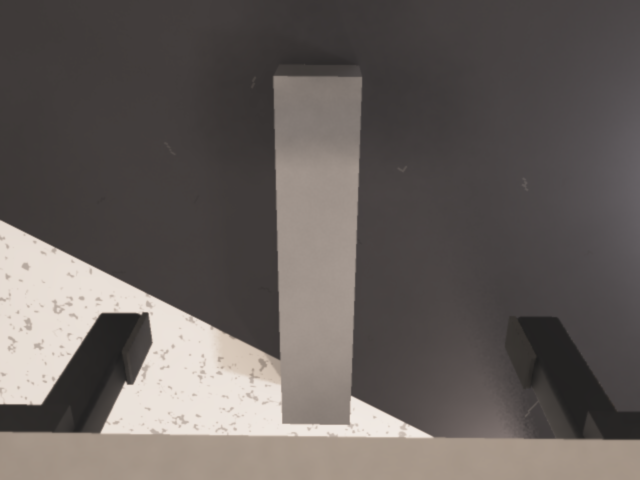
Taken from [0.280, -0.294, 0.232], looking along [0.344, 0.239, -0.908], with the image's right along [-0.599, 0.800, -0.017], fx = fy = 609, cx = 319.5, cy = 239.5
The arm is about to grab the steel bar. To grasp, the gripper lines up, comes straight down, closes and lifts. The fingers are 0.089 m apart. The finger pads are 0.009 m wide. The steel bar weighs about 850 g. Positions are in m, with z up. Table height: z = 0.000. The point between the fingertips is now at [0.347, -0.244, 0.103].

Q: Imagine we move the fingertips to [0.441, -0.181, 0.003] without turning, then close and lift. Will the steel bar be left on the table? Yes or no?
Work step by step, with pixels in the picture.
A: Open fingertips: [222, 413] and [408, 415]
Their height above the table: 0.003 m
Way in: clear.
Between the pads: nothing. They close 0.008 m to the side of it.
Answer: Yes

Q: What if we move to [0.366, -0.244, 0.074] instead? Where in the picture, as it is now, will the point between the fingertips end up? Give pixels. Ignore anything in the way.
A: [292, 317]

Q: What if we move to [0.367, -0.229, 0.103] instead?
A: [327, 406]

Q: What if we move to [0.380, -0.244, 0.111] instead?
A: [250, 433]

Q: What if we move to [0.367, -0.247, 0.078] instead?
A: [280, 323]

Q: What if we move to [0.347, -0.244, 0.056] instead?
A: [328, 248]

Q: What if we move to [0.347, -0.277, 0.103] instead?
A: [217, 257]

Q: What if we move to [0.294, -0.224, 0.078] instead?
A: [510, 180]
